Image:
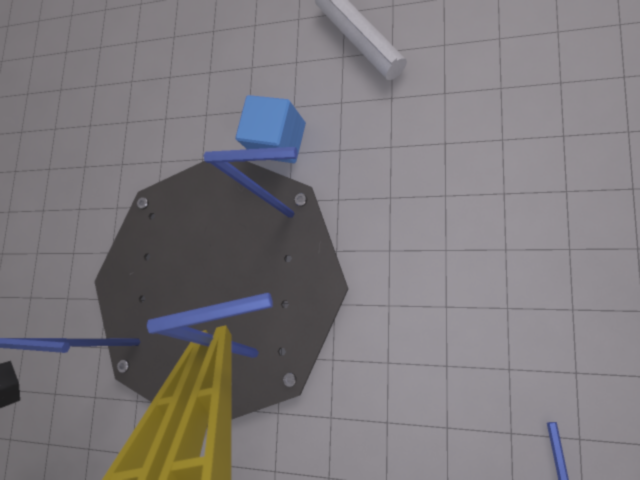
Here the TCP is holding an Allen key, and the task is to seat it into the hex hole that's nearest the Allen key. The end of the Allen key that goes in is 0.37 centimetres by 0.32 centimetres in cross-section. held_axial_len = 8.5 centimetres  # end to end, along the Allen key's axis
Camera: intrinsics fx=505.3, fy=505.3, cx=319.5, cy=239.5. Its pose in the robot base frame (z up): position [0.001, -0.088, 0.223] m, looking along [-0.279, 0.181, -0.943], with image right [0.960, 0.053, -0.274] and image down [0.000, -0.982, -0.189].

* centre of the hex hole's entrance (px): (281, 351)
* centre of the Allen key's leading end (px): (254, 353)
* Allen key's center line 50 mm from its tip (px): (207, 339)
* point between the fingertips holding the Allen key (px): (214, 333)
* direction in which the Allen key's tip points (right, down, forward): [0.17, 0.29, 0.94]
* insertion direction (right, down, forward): [0.27, 0.19, 0.94]
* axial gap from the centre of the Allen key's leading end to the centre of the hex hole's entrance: 26 mm
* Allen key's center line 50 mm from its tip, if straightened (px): (189, 357)
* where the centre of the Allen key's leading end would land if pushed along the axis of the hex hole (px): (277, 351)
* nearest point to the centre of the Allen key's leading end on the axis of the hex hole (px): (258, 353)

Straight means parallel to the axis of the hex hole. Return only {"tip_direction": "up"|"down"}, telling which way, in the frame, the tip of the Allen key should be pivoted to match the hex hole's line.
{"tip_direction": "up"}

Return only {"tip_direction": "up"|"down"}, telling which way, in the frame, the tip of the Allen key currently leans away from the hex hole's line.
{"tip_direction": "down"}

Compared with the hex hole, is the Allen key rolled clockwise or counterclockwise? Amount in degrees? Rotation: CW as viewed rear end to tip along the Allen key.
Can't tell exactly from this view: somewhere between 3° counterclockwise and 33° counterclockwise. I'd look again from closer, or from another side.

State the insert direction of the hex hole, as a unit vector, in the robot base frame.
[0.00, 0.00, -1.00]

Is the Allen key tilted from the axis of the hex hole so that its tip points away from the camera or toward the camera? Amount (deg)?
away, 7°

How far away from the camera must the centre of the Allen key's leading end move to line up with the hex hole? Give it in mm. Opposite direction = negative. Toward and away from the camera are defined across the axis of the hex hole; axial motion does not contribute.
-2

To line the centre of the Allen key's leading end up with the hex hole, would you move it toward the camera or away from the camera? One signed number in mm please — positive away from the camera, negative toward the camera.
-2

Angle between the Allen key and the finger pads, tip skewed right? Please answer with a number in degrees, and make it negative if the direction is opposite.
-6

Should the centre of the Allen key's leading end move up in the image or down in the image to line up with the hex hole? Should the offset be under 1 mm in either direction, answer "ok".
ok

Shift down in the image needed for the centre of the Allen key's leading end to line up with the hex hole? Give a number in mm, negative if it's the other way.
0
